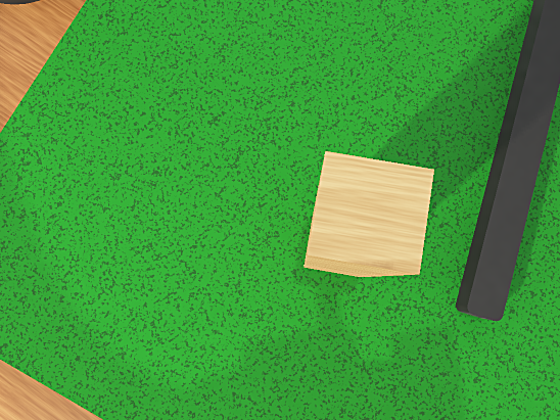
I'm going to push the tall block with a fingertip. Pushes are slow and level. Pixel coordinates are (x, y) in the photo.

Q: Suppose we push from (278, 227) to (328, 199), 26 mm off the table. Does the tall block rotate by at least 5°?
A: Yes.
